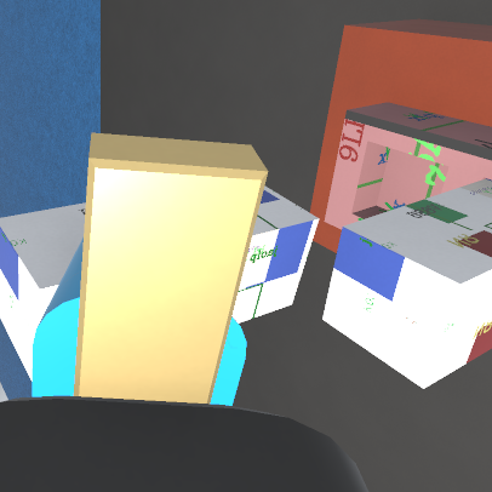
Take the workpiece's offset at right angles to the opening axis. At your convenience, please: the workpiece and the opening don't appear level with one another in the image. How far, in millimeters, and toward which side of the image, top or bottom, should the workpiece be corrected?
Toward the top, 1.5 mm
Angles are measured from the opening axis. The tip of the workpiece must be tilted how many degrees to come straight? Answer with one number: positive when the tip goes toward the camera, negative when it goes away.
+2°
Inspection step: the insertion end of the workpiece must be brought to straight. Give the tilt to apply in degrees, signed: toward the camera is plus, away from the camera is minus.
2°
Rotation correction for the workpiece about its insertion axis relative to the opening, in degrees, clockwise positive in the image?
-5
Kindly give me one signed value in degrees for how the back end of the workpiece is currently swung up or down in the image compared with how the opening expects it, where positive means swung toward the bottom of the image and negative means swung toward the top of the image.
-2°
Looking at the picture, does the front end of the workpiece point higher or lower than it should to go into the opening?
lower
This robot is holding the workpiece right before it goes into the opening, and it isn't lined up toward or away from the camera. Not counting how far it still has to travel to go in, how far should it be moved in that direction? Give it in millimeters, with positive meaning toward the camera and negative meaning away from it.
-2.1 mm
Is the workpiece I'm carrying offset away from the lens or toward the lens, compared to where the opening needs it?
It's offset toward the lens.
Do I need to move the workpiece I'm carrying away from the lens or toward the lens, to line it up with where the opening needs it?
I need to move it away from the lens.
